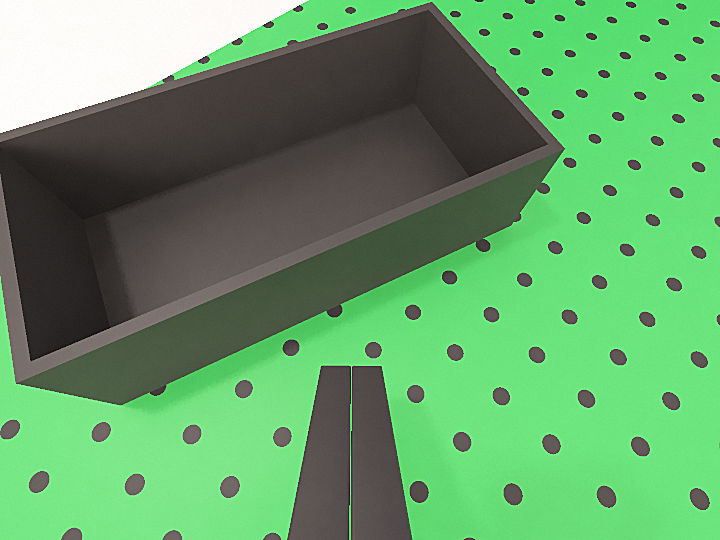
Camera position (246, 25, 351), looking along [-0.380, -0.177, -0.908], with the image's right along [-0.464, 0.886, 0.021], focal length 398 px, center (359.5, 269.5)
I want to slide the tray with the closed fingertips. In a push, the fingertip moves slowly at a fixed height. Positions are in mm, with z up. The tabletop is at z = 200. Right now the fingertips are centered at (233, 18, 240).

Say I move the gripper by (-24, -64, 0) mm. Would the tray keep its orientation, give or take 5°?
No.
